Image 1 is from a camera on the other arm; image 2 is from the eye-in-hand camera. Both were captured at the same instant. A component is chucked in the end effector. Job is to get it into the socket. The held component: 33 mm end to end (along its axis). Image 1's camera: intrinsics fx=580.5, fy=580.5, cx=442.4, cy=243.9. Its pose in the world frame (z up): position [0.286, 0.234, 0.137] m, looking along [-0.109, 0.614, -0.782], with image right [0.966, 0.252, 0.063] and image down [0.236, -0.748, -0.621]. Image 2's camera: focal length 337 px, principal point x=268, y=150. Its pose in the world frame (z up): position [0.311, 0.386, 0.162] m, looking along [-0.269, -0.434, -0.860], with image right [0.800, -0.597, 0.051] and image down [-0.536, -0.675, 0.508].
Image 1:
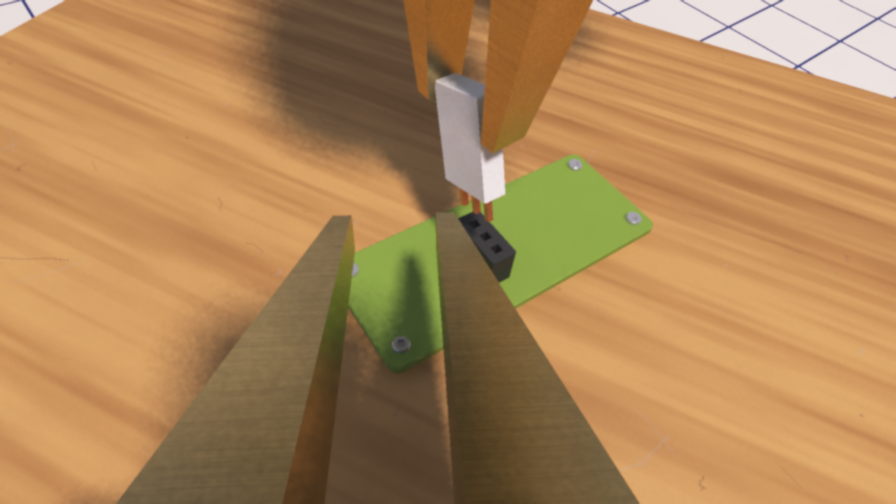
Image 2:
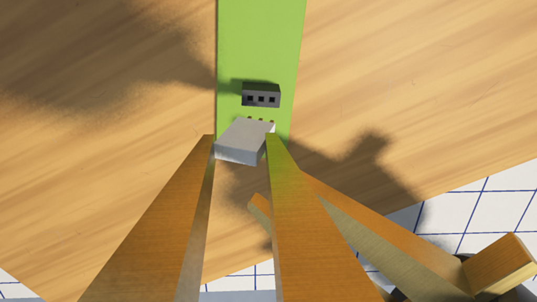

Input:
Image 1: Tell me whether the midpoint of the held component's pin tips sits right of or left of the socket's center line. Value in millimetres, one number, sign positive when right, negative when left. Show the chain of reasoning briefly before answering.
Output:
Tip at x=476, y=211, socket at x=485, y=235
Gap along the axis ≈ 12.4 mm
Pushed straight in, it lands at x=471, y=242
Its miss has a component of 12.5 px left
Scale that way ≈ 3.68 px/mm
Offset = 12.5 / 3.68 = 3.4 mm
=> -3.4
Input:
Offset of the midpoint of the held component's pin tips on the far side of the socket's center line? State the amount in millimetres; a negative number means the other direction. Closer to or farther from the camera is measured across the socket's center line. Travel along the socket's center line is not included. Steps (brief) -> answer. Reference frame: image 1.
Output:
Image 1: tip at x=476, y=211, socket at x=485, y=235
Image 2: tip at x=261, y=119, socket at x=261, y=99
Let g be the gap along the axis, d the offset away from image 1's camera, and s the offset to the right in image 1
s ≈ -3.4 mm
In image 1 it looks 5.5 mm out along the axis: 0.64 g + 0.77 d + 0.01 s = 5.5
In image 2 it looks 8.9 mm out along the axis: 0.37 g - 0.74 d - 0.56 s = 8.9
Solving: g = 12.5 mm, d = -3.2 mm
=> -3.2
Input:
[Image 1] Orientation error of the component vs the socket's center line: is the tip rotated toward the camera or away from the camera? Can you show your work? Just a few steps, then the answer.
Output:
If it were straight, the component would be seen about 42° from end-on
It's seen about 57° from end-on
Its rear end leans 57 - 42 = 15° away from the camera, so its tip points toward the camera
=> Toward
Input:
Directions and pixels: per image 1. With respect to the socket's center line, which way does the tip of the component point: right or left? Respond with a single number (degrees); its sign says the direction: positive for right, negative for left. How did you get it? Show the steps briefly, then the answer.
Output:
Tip at x=476, y=211
30 mm back along its center line: x=466, y=99
If it were straight, that would be at x=492, y=118
The difference has a component of 28.9 px left
At about 4.57 px/mm, that's 28.9 / 4.57 = 6.3 mm
Its rear end leans asin(6.3 / 30) = 12° that way, so its tip points right
=> 12
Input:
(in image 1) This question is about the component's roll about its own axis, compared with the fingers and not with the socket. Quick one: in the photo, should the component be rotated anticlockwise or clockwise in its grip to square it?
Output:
It should be rotated anticlockwise in its grip.
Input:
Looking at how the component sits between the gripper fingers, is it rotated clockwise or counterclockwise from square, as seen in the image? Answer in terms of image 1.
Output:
Clockwise
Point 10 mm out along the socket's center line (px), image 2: x=261, y=107
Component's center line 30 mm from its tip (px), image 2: x=237, y=150
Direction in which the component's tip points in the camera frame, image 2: [0.26, -0.46, 0.85]
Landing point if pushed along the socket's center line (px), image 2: x=260, y=108
